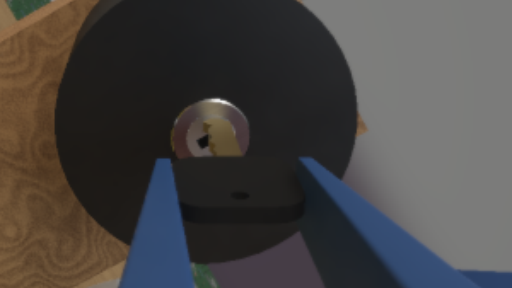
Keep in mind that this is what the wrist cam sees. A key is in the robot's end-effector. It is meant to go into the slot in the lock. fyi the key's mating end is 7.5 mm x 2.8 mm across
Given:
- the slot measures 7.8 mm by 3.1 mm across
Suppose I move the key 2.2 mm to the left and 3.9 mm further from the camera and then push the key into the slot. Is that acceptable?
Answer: No. Turn the key 30° anticlockwise, as seen from its rear end. Then make that move, and slide it straight in.

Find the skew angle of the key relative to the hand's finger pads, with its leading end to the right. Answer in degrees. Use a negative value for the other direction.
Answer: 1
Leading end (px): (214, 123)
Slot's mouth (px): (211, 138)
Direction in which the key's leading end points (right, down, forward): [-0.03, -0.29, 0.96]
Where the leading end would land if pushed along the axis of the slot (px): (214, 122)
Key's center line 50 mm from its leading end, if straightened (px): (240, 194)
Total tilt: 2°
